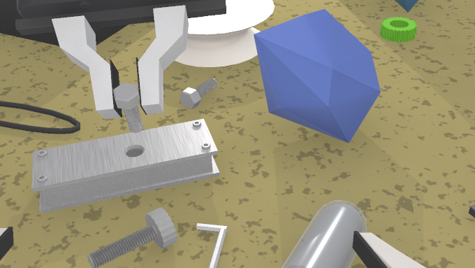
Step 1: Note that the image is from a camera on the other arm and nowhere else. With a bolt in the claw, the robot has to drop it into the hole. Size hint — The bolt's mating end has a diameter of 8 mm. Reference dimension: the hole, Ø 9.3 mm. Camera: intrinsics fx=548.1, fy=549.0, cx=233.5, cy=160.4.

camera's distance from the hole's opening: 31.8 cm
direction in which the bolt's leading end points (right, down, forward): [0.04, 0.60, 0.80]
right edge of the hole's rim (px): (142, 149)
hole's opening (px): (134, 150)
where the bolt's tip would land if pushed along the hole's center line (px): (140, 148)
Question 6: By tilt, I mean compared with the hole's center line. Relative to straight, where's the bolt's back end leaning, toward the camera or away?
It's leaning toward the camera.
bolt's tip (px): (136, 127)
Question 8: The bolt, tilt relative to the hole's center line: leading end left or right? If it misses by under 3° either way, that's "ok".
right
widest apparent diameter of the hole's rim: 16 px
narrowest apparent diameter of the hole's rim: 9 px
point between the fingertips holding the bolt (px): (130, 111)
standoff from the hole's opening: 1.45 cm
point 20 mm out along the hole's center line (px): (128, 121)
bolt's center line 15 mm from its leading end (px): (131, 109)
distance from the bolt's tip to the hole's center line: 0.37 cm
